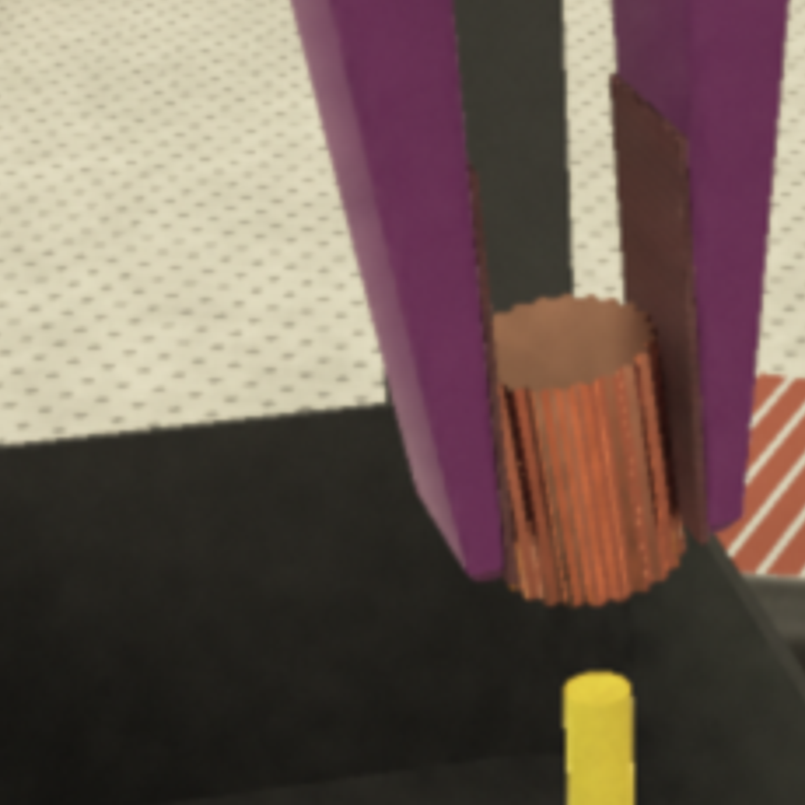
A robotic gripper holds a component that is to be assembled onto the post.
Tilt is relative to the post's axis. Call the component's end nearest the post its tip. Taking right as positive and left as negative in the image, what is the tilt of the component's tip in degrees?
6°
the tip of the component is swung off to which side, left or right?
right
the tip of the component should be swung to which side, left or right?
left
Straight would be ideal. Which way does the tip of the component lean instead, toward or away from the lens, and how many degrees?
Away from the lens, 7°
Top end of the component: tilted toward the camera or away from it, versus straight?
Toward
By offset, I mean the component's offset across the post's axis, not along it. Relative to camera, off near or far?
Far
